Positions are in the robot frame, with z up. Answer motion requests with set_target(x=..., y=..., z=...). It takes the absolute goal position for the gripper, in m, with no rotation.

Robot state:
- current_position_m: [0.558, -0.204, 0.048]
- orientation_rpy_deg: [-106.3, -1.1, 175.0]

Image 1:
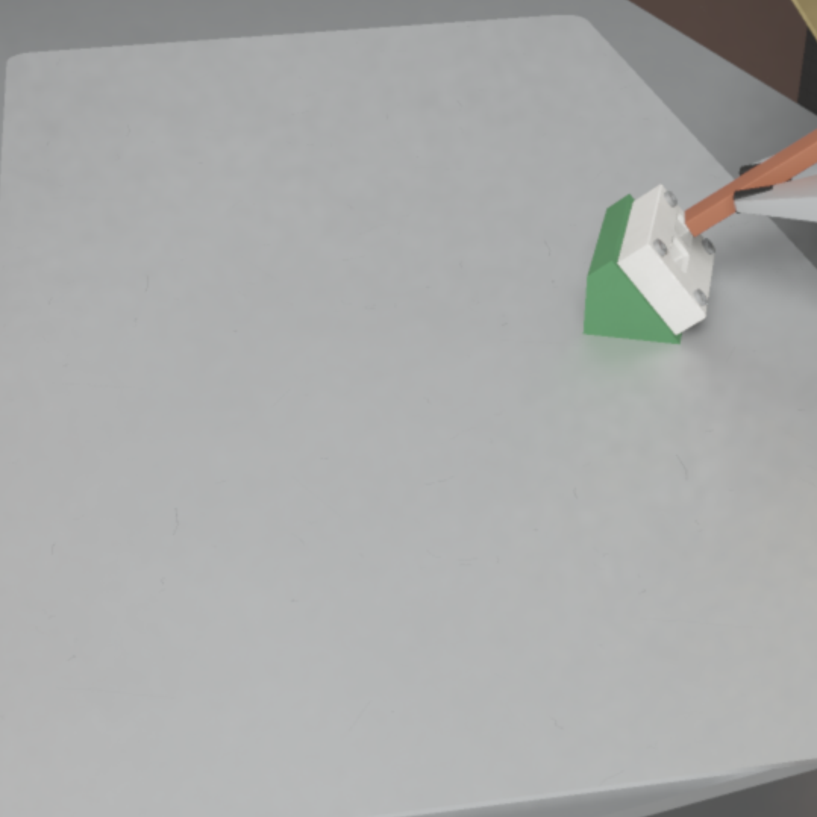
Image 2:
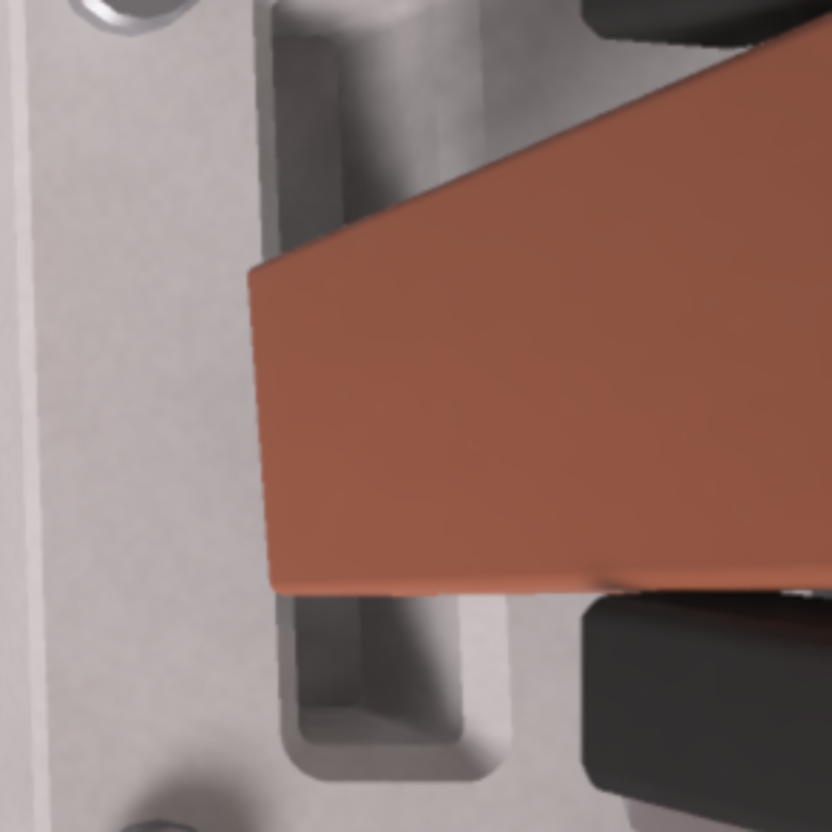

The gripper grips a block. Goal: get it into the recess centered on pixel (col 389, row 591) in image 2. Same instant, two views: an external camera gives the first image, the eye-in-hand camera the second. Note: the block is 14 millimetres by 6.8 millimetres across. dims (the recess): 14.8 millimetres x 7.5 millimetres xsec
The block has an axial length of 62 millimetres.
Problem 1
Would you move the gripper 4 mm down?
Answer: set_target(x=0.558, y=-0.204, z=0.044)
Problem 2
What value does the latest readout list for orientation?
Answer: [-106.3, -1.1, 175.0]
